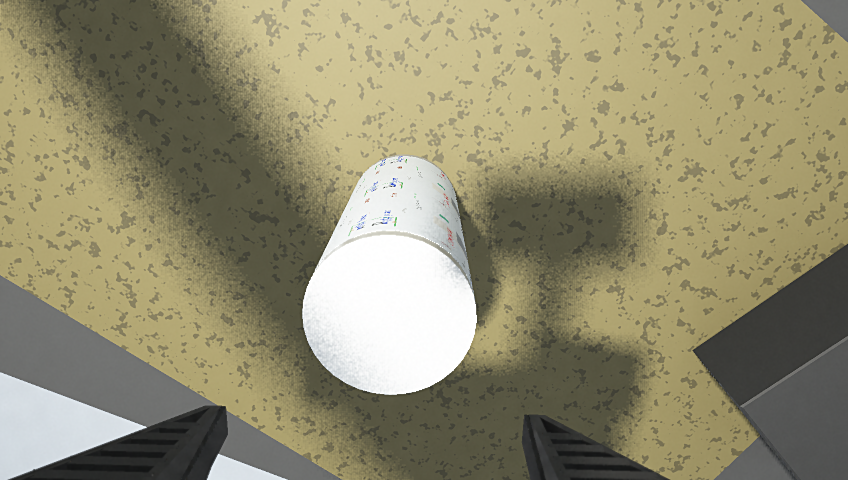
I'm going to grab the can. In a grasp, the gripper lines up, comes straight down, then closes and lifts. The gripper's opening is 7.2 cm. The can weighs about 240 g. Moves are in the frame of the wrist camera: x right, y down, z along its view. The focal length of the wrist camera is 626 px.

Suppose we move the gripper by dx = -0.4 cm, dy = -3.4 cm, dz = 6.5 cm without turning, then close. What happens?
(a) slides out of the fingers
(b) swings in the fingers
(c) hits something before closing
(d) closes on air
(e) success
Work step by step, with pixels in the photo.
Open fingertips: (275, 268) and (482, 274)
Their height above the table: 10.4 cm
Way in: clear.
The fingers overlap it by 3.0 cm from their tips.
Width at the pads: 5.4 cm
Once gripped, the pads press on it about 5° from head-on.
Weight: about 240 g
Center of mass: (398, 248), 0.4 cm horizontally from the middle of where it's gripped
The pads can hold that.
Answer: e

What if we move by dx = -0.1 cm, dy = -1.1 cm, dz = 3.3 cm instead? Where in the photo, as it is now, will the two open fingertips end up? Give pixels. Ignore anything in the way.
(260, 349) and (503, 356)

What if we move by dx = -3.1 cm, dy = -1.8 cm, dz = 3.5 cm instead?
(159, 325) and (399, 332)

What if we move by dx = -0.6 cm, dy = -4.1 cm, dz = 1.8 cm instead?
(225, 250) and (489, 258)
